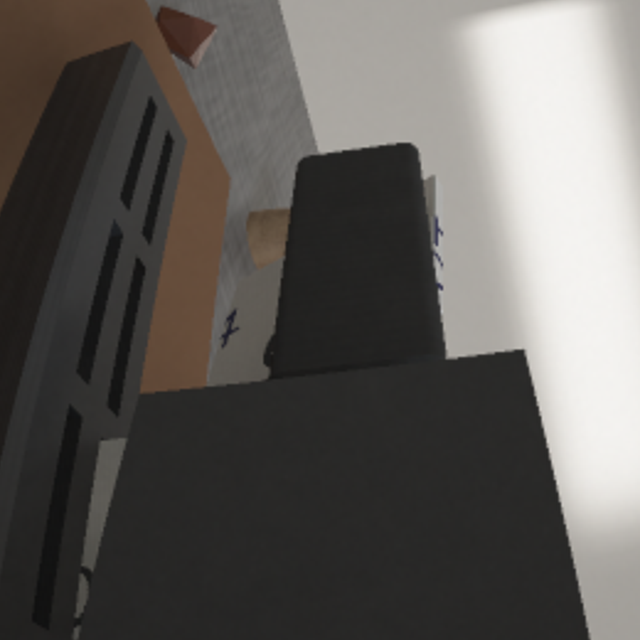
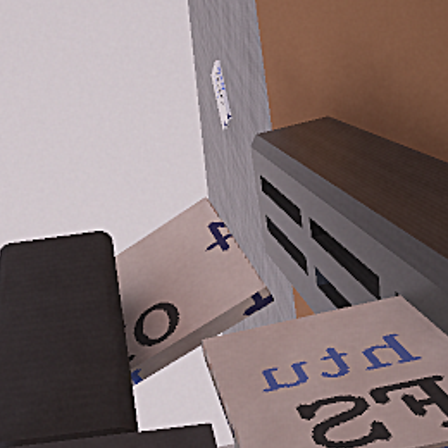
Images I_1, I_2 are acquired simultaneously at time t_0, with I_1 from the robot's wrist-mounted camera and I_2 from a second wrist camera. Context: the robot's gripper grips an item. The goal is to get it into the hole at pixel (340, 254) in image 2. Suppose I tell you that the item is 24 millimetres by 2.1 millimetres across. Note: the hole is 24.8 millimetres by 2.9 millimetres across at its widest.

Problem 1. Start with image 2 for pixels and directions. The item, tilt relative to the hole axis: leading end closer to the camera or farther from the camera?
Closer
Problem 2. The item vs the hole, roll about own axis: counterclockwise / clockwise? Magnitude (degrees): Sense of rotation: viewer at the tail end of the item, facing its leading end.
11° clockwise
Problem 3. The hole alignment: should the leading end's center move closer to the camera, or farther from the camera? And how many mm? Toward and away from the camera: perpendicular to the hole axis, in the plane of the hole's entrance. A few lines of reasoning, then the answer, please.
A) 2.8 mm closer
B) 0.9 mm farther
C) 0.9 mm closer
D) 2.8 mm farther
Image 2: leading end at (236, 242), hole at (340, 254)
Image 1: leading end at (224, 345), hole at (127, 331)
Let g be the gap along the axis, d the offset away from image 2's camera, and s the offset downward in image 2
s ≈ -4.1 mm
In image 2 it looks 10.7 mm out along the axis: 0.97 g + 0.26 d + 0.01 s = 10.7
In image 1 it looks 4.2 mm across the axis (down is positive): -0.92 d - 0.39 s = 4.2
Solving: g = 11.8 mm, d = -2.8 mm
=> D
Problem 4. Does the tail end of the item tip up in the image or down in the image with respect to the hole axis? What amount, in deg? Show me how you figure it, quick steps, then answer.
Leading end at (236, 242)
10 mm back along its center line: (163, 289)
If it were straight, that would be at (152, 262)
The difference has a component of 28.5 px down in the image
At about 8.5 px/mm, that's 28.5 / 8.5 = 3.4 mm
Its tail end leans asin(3.4 / 10) = 20° that way, so its leading end points up in the image
=> 20° down
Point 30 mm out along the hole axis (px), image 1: (350, 287)
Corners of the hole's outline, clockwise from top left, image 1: (136, 254), (146, 268), (118, 418), (106, 405)
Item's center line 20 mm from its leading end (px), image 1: (350, 281)
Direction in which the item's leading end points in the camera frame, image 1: [-0.83, 0.41, 0.38]
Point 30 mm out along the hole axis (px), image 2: (94, 311)
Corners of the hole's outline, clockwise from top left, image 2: (309, 216), (378, 276), (380, 302), (311, 237)
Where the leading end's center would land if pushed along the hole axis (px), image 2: (340, 218)
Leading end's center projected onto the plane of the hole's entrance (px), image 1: (142, 360)
